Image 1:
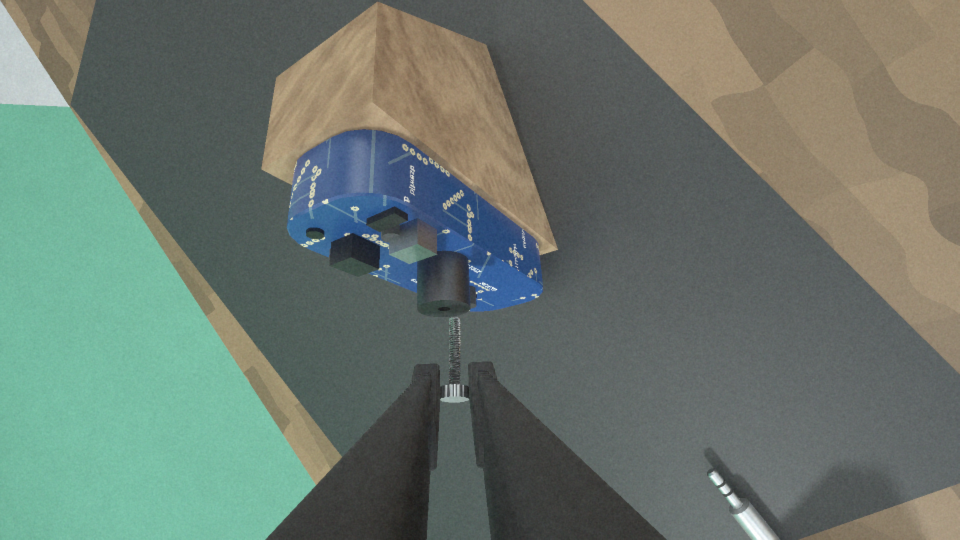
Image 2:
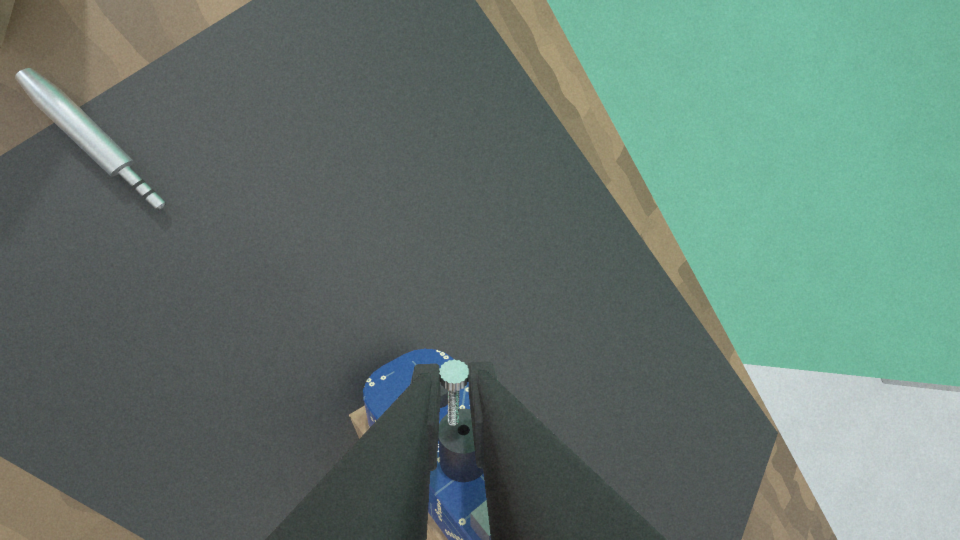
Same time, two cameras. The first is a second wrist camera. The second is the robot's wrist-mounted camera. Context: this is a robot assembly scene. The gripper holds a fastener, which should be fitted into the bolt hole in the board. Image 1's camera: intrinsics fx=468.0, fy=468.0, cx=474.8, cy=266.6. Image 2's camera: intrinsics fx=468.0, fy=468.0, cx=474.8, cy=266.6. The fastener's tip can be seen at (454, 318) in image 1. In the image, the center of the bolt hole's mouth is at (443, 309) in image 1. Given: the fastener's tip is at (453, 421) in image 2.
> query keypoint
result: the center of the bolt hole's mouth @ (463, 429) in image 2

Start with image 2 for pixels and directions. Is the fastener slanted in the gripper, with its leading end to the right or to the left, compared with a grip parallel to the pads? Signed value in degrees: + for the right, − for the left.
-2
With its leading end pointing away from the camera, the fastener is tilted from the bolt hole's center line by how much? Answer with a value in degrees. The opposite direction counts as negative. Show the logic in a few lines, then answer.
If it were straight, the fastener would be seen about 36° from end-on
It's seen about 33° from end-on
Its back end leans 36 - 33 = 3° nearer to the camera, so its leading end points further from the camera
So: +3
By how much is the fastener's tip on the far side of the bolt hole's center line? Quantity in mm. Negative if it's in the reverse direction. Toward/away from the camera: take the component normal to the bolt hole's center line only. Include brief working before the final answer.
Image 2: leading end at (453, 421), bolt hole at (463, 429)
Image 1: leading end at (454, 318), bolt hole at (443, 309)
Let g be the gap along the axis, d the offset away from image 2's camera, and s the offset to the right in image 2
s ≈ -2.8 mm
In image 2 it looks 2.3 mm out along the axis: 0.58 g + 0.81 d + 0.01 s = 2.3
In image 1 it looks 2.5 mm out along the axis: 0.95 g + 0.32 d = 2.5
Solving: g = 2.2 mm, d = 1.3 mm
So: +1.3
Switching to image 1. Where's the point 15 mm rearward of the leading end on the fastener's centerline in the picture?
(454, 375)
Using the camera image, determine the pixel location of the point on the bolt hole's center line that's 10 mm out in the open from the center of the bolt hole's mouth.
(444, 346)
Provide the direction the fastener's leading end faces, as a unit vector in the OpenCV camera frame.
[-0.02, -0.89, 0.45]
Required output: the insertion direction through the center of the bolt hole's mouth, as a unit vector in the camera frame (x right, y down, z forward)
[-0.05, -0.92, 0.40]
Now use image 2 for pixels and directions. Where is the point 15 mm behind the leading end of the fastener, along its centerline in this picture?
(453, 386)
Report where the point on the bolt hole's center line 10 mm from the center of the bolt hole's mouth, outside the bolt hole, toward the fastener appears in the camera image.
(463, 405)
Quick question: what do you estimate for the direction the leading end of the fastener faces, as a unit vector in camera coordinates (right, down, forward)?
[-0.04, 0.78, 0.62]
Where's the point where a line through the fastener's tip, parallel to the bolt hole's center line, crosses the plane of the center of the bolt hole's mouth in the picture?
(453, 426)
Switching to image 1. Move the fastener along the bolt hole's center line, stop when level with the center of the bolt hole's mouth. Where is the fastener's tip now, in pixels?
(454, 310)
